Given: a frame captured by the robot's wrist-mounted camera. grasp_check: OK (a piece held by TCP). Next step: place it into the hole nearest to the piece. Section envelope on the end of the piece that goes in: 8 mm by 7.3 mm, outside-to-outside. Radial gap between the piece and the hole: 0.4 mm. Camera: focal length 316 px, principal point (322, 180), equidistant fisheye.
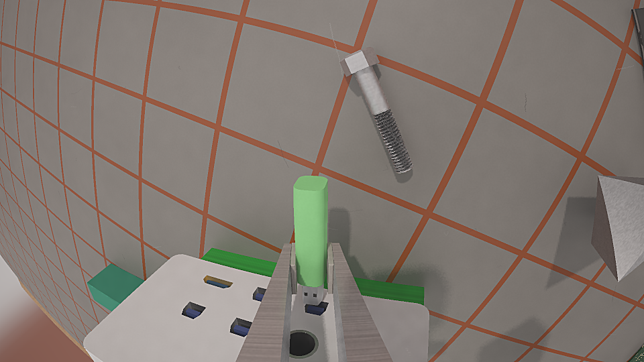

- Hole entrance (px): (315, 307)
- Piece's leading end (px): (312, 298)
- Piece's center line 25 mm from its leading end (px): (311, 249)
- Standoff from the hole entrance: 2 mm
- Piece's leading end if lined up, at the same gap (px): (315, 304)
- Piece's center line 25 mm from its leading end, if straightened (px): (311, 249)
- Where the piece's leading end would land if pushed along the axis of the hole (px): (312, 301)
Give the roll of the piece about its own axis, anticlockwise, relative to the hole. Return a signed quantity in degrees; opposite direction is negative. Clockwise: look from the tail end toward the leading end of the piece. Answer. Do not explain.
+6
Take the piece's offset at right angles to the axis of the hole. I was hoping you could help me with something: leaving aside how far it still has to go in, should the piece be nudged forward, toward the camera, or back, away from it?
forward
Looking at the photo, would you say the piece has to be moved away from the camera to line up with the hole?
No
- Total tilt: 0 degrees
